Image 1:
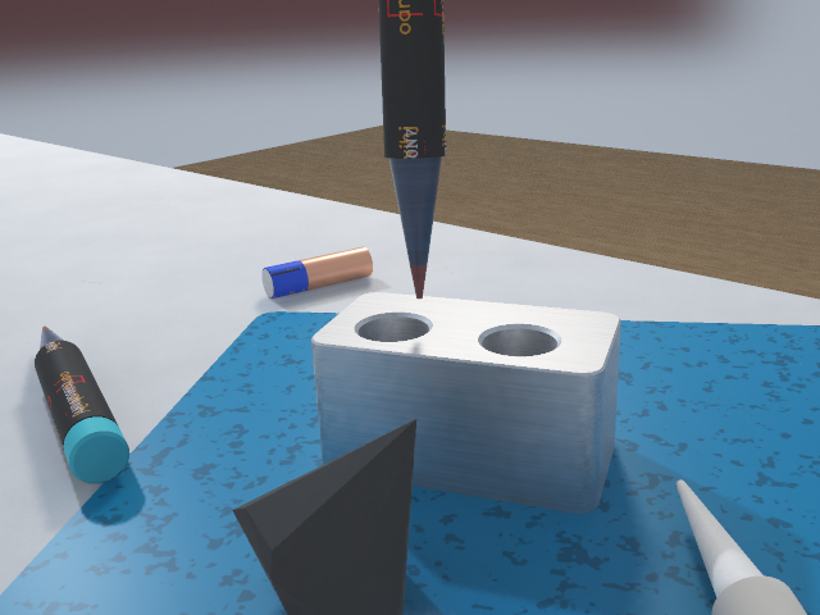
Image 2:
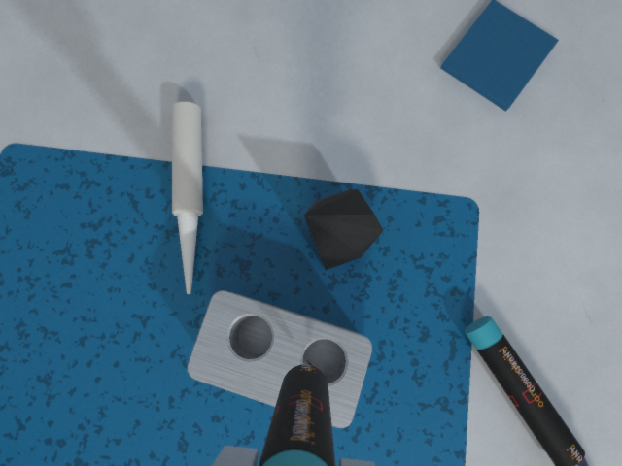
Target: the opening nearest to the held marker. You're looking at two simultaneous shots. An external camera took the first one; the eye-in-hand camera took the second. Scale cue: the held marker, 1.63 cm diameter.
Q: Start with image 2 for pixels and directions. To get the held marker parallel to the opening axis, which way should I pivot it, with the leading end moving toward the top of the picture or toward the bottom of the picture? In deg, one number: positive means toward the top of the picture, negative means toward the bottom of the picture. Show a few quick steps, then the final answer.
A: Leading end at (307, 362)
50 mm back along its center line: (303, 398)
If it were straight, that would be at (304, 379)
The difference has a component of 19.1 px toward the bottom of the picture
At about 3.27 px/mm, that's 19.1 / 3.27 = 5.8 mm
Its tail end leans asin(5.8 / 50) = 7° that way, so its leading end points toward the top of the picture
Answer: -7

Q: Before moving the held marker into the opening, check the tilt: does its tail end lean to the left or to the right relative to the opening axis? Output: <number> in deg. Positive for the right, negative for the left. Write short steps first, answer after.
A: Leading end at (307, 362)
50 mm back along its center line: (303, 398)
If it were straight, that would be at (304, 379)
The difference has a component of 0.8 px to the left
At about 3.11 px/mm, that's 0.8 / 3.11 = 0.3 mm
Its tail end leans asin(0.3 / 50) = 0° that way
Answer: 0

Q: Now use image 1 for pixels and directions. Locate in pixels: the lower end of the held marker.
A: (419, 298)

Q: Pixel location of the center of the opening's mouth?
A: (393, 326)

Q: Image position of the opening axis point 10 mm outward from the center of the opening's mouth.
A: (391, 292)

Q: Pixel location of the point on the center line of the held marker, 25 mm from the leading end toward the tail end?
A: (416, 207)

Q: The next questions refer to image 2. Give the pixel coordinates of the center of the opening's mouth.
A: (324, 361)

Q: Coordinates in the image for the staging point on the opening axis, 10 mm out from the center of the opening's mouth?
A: (324, 364)

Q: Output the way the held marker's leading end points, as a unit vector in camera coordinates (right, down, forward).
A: [0.01, 0.07, 1.00]

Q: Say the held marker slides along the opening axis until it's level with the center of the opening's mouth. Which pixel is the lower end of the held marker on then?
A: (307, 360)

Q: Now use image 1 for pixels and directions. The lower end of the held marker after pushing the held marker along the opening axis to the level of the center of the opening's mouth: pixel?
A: (420, 326)

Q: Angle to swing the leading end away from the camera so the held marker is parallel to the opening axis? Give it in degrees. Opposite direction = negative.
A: 7
